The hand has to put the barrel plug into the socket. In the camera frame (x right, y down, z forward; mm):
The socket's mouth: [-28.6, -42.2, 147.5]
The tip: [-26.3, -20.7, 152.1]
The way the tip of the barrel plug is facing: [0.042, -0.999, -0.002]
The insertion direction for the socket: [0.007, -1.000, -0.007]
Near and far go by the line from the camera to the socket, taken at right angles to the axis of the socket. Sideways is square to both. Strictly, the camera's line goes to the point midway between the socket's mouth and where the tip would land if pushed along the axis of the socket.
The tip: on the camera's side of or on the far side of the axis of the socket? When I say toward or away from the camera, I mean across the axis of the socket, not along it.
Far side
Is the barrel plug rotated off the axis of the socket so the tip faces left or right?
Right
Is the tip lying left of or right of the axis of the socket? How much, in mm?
Right, 3.3 mm
